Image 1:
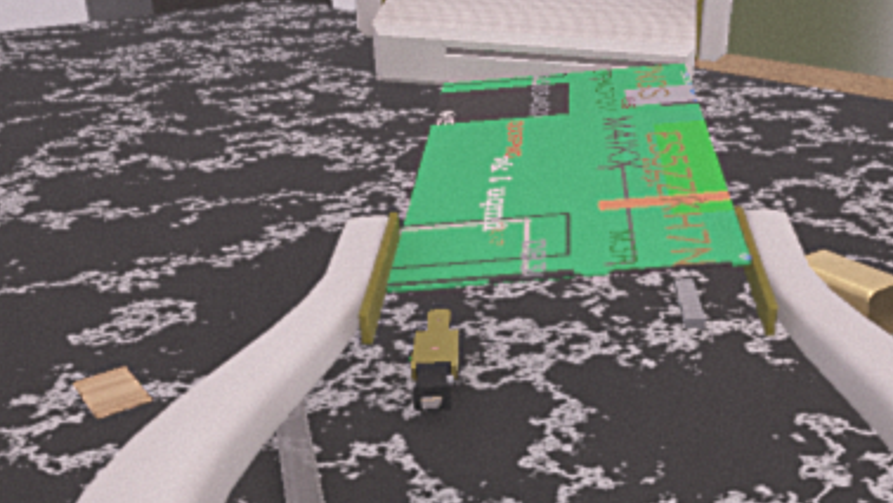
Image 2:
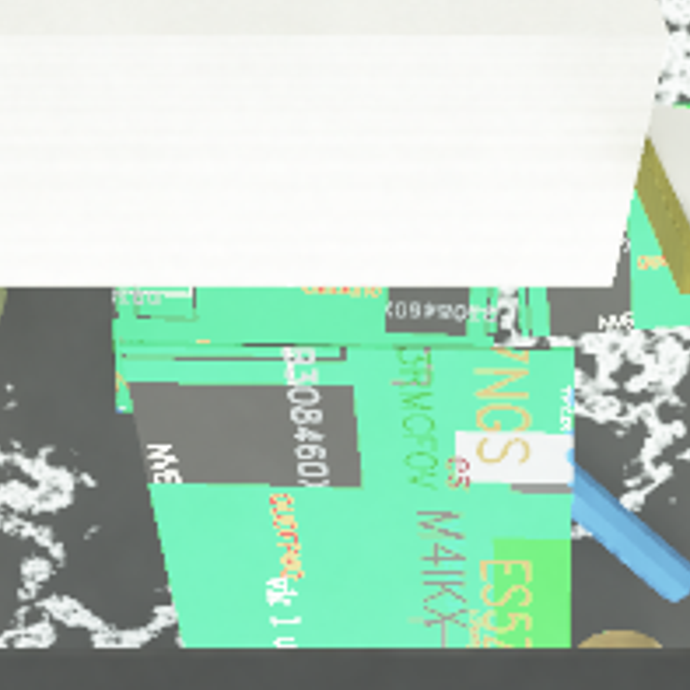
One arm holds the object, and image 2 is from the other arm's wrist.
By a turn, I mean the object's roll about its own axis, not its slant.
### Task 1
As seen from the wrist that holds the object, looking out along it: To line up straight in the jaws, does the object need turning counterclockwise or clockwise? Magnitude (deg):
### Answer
Clockwise, 4°
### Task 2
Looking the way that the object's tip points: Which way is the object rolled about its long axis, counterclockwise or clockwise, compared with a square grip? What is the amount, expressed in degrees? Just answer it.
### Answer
Counterclockwise, 4°
